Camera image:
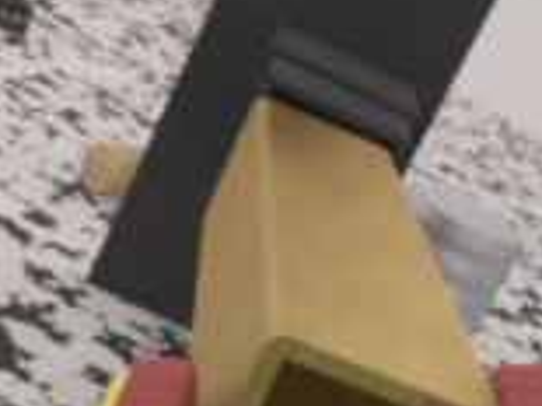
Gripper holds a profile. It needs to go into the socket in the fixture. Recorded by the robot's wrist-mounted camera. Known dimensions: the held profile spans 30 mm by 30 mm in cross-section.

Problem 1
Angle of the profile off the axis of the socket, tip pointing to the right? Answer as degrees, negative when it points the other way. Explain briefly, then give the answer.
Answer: Tip at (296, 189)
50 mm back along its center line: (307, 264)
If it were straight, that would be at (280, 268)
The difference has a component of 25.8 px to the right
At about 5.85 px/mm, that's 25.8 / 5.85 = 4.4 mm
Its back end leans asin(4.4 / 50) = 5° that way, so its tip points to the left
Final answer: -5

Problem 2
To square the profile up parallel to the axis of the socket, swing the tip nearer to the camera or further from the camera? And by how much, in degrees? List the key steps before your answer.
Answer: If it were straight, the profile would be seen about 16° from end-on
It's seen about 15° from end-on
Its back end leans 16 - 15 = 1° nearer to the camera, so its tip points further from the camera
Final answer: 1 deg nearer

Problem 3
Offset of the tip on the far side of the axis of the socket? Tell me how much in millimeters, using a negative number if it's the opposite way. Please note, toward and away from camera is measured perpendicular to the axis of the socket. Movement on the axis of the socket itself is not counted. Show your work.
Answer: Tip at (296, 189), socket at (306, 175)
Gap along the axis ≈ 21.6 mm
Pushed straight in, it lands at (301, 163)
Its miss has a component of 11.8 px nearer to the camera
Scale that way ≈ 4.36 px/mm
Offset = 11.8 / 4.36 = 2.7 mm
Final answer: -2.7
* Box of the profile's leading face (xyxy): [200, 94, 392, 279]
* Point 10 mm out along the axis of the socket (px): (303, 188)
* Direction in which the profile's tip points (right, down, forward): [-0.06, -0.30, 0.95]
